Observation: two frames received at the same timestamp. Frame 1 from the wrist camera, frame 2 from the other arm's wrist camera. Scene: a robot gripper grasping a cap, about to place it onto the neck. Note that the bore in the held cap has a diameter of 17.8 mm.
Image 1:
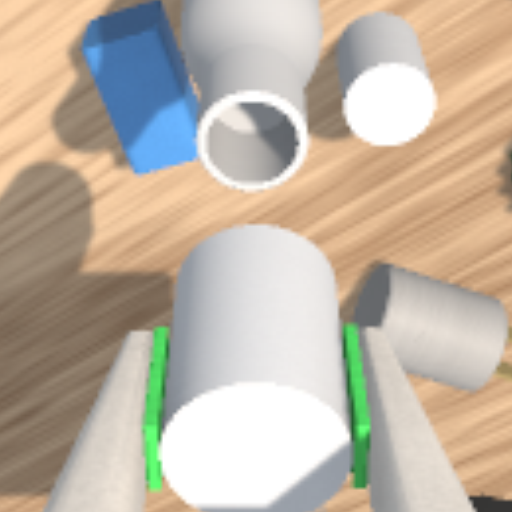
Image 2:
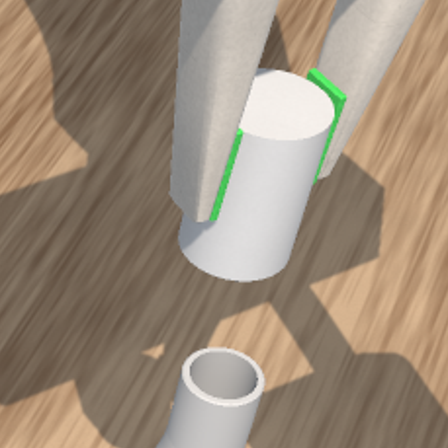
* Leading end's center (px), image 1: (256,290)
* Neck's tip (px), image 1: (252,143)
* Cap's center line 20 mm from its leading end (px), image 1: (256,389)
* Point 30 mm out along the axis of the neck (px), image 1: (253,254)
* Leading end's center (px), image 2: (233,245)
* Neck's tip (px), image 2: (223,374)
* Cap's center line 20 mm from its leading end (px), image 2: (257,157)
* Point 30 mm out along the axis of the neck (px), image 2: (256,261)
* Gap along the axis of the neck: 29 mm
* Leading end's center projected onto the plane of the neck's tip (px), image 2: (204,356)
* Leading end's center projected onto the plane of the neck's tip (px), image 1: (254,179)
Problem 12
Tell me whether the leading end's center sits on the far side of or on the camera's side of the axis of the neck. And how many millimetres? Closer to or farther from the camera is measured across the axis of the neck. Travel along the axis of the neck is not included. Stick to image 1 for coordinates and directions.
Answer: Far side, 6 mm
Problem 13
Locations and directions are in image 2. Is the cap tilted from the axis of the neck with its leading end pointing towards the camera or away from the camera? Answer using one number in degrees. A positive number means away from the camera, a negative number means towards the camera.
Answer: 0
